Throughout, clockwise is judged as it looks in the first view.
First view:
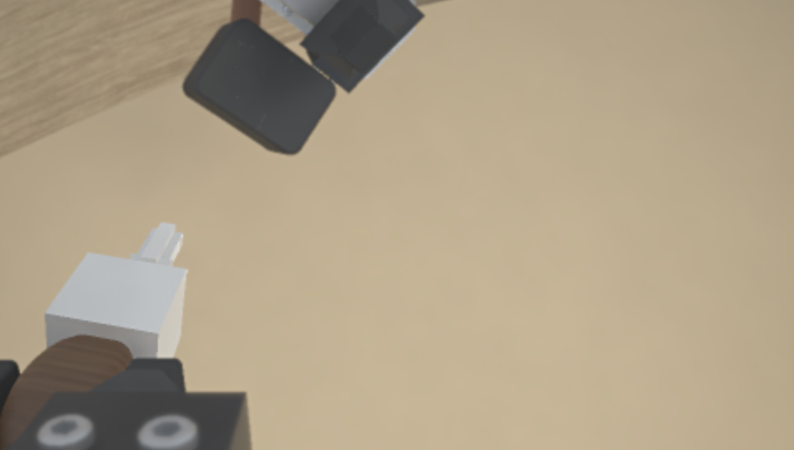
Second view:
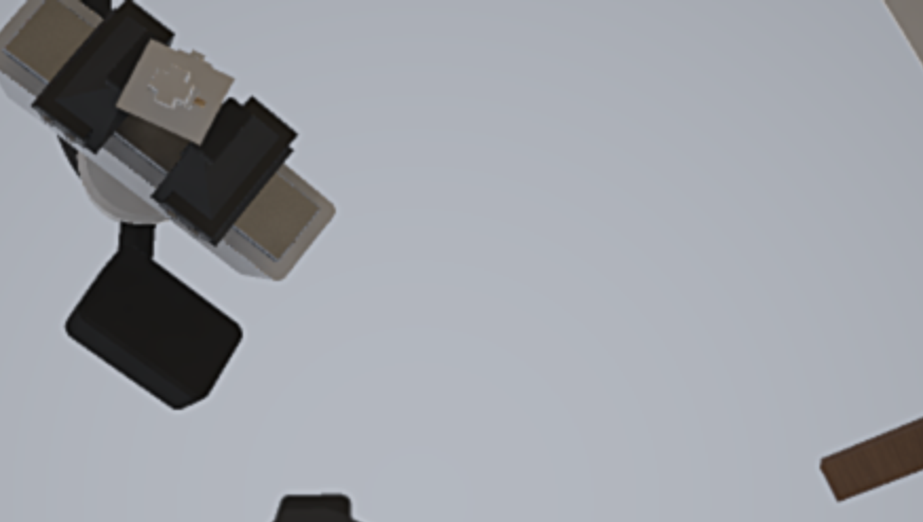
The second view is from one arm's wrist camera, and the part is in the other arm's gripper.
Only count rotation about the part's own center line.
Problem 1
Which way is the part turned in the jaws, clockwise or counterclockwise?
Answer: Clockwise
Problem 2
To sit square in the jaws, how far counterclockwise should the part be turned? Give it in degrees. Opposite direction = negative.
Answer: 13
